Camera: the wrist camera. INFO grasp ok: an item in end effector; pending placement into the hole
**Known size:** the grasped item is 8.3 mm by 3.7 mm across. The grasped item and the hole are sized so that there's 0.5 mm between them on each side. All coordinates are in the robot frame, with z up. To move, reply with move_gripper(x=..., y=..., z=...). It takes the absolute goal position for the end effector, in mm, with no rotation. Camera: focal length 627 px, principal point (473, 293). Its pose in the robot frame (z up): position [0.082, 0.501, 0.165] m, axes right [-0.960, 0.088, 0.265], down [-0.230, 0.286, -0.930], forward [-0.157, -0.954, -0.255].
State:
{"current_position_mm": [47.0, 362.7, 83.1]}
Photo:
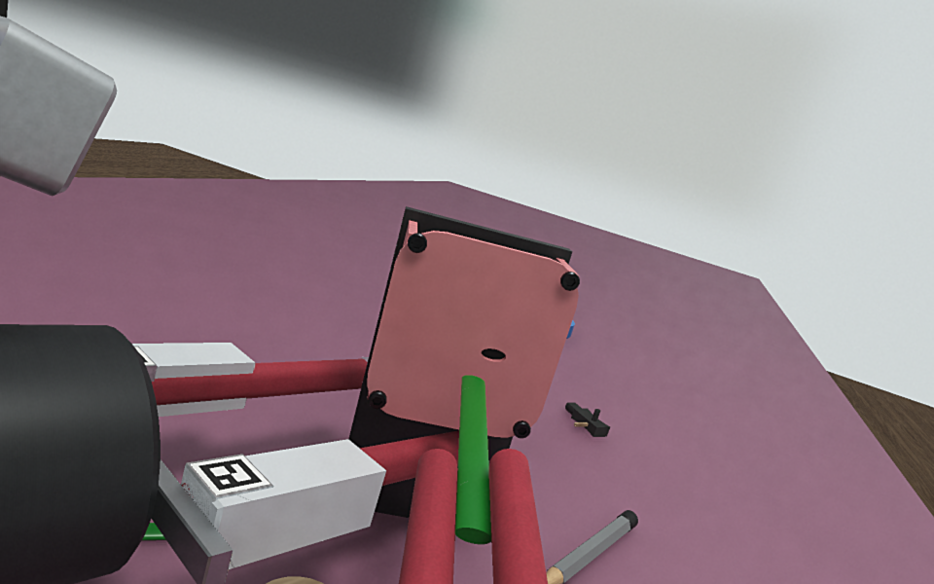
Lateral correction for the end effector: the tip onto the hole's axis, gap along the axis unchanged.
move_gripper(x=40.5, y=362.7, z=90.0)
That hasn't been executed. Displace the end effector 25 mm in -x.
move_gripper(x=22.0, y=362.7, z=83.1)
